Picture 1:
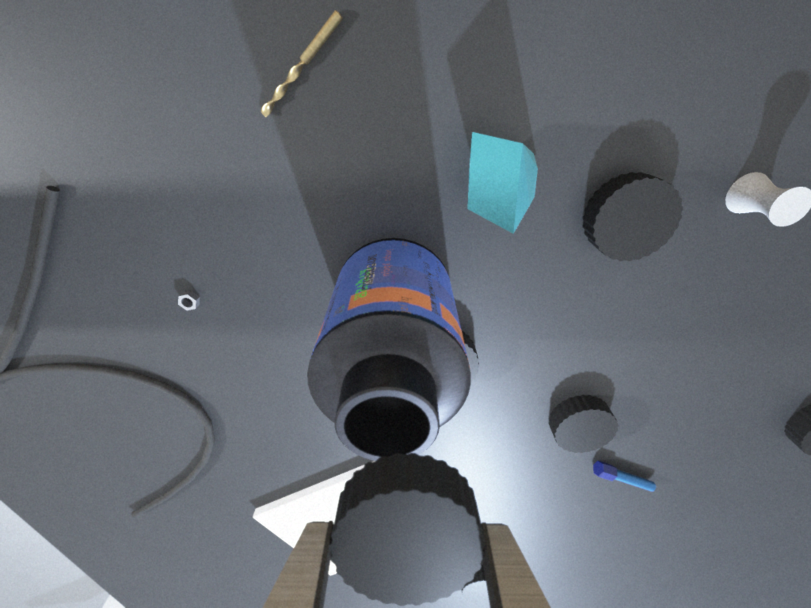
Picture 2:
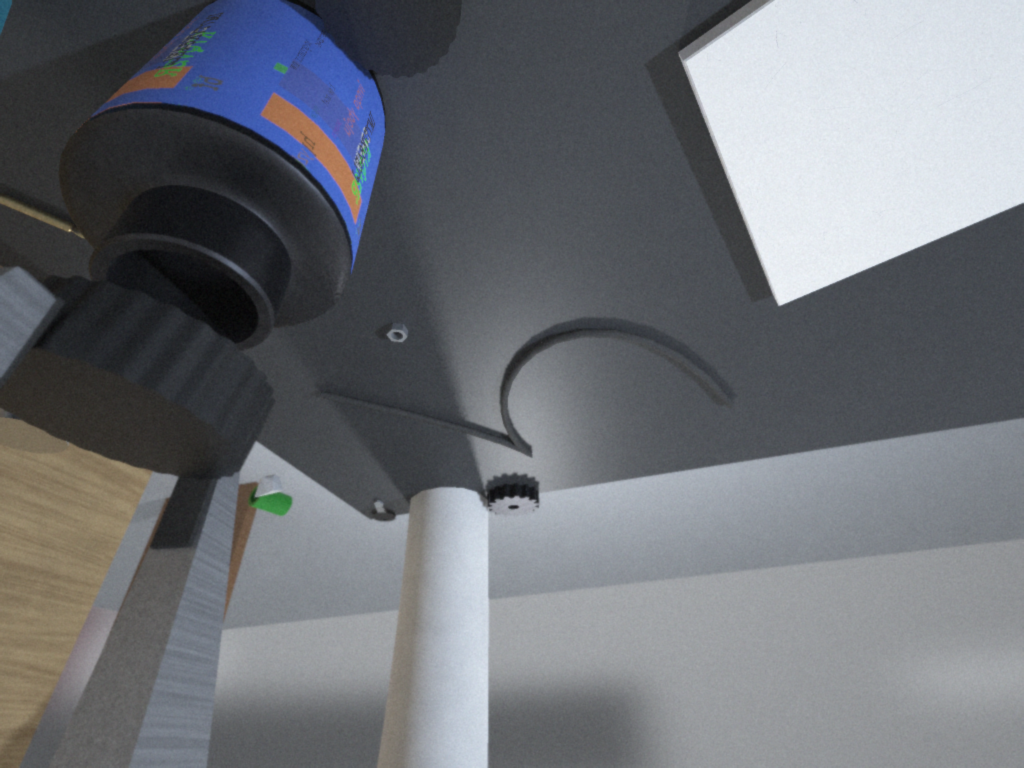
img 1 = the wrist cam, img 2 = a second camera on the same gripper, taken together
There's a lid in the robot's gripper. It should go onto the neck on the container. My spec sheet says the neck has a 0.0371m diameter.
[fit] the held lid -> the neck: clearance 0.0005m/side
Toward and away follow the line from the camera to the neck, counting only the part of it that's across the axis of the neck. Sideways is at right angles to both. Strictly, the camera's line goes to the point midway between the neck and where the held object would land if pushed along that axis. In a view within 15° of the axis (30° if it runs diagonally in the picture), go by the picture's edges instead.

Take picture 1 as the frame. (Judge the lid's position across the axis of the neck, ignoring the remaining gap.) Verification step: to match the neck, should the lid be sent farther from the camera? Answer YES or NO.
NO
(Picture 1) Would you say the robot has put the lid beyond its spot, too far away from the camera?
Yes
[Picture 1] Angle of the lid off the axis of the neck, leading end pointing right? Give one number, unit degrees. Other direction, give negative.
0
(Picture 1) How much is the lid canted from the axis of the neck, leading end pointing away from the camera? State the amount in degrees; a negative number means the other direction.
11
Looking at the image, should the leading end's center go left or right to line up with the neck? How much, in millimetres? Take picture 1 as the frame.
7 mm left
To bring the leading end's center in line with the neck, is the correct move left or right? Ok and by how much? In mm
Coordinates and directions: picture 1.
7 mm left
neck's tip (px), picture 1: (387,428)
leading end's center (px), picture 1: (407,509)
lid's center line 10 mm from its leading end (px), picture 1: (407,539)
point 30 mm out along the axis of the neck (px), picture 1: (382,511)
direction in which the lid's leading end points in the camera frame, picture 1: [-0.01, -0.32, 0.95]
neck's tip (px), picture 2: (186,303)
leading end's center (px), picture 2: (159,362)
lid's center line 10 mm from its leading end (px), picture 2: (126,406)
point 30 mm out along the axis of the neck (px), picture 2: (128,412)
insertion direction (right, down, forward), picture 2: [-0.04, -0.79, 0.61]
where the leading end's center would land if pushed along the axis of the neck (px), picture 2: (204,276)
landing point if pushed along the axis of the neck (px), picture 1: (406,445)
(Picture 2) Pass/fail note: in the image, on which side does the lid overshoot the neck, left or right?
Right
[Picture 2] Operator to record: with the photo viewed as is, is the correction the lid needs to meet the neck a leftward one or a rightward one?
Leftward
